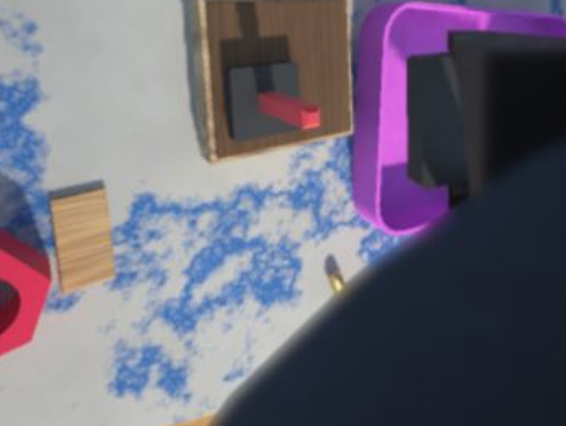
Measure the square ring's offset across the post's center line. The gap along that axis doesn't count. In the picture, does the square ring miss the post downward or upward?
It misses upward in the picture.
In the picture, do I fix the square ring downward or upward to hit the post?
Fix it downward in the picture.
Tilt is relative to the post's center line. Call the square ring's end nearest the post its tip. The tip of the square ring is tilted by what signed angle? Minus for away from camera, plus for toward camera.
-7°
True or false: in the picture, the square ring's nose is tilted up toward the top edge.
True
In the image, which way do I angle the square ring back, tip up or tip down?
Tip down
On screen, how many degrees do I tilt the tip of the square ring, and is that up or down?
3°, down
